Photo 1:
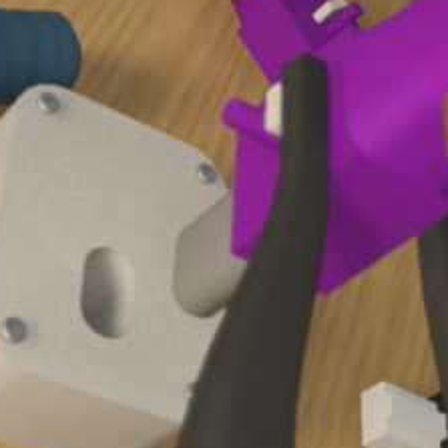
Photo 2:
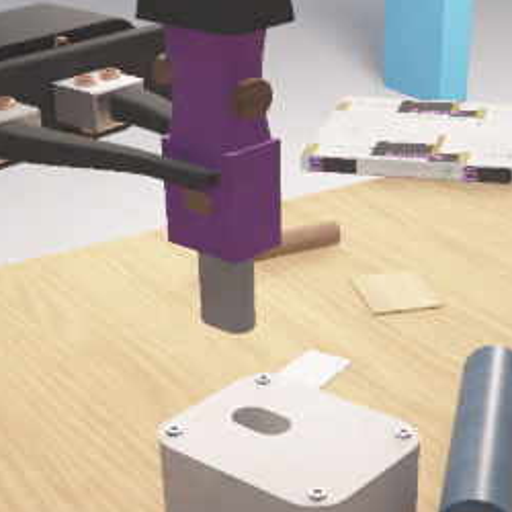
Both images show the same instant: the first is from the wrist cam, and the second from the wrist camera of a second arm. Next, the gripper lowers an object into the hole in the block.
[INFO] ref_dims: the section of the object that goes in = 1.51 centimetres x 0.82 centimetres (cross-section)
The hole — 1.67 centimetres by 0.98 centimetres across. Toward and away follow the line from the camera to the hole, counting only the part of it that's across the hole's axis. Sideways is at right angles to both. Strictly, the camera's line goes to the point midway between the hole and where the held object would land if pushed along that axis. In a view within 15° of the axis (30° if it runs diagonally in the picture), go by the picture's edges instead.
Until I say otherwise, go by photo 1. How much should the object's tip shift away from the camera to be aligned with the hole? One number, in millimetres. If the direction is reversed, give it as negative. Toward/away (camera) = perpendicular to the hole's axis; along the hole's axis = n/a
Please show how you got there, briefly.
Photo 1: tip at (196,273), hole at (108,291)
Photo 2: tip at (228,323), hole at (261,420)
Let g be the gap along the axis, d the offset away from photo 1's camera, and s the offset downward in photo 1
s ≈ 6.2 mm
In photo 1 it looks 11.4 mm out along the axis: 0.66 g + 0.75 d - 0.02 s = 11.4
In photo 2 it looks 23.7 mm out along the axis: 0.86 g - 0.5 d - 0.08 s = 23.7
Solving: g = 24.5 mm, d = -6.2 mm
Answer: 6.2

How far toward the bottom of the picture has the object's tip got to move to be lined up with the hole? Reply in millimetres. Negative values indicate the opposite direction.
-6.2

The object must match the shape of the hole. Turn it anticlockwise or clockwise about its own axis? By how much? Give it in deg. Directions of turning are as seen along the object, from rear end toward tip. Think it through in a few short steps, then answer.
Across its tip, its midline runs from (173,264) to (218,283)
Matched to the hole, that would run from (173,265) to (218,282)
So it's rolled about 2° clockwise
Answer: anticlockwise, 2 deg

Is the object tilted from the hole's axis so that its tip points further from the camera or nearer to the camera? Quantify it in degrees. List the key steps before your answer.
Tip at (196,273)
50 mm back along its center line: (429,91)
If it were straight, that would be at (431,92)
The difference has a component of 1.1 px nearer to the camera
At about 4.41 px/mm, that's 1.1 / 4.41 = 0.2 mm
Its rear end leans asin(0.2 / 50) = 0° that way
Answer: 0 deg
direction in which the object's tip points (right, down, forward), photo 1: [-0.57, 0.52, 0.64]
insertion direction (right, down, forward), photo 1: [-0.57, 0.52, 0.64]
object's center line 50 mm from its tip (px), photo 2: (218,115)
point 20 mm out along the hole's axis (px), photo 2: (258,348)
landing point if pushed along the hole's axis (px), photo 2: (233,411)
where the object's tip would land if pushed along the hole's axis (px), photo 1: (108,340)

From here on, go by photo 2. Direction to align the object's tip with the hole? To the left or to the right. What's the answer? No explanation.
right

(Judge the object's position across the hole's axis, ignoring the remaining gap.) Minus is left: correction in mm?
7.0 mm
